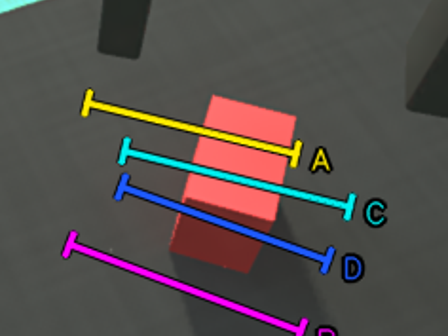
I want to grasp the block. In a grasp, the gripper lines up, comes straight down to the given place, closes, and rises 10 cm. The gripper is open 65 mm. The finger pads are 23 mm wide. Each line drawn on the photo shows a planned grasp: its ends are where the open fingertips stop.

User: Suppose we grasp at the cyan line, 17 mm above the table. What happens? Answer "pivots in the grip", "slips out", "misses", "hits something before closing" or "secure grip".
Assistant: secure grip
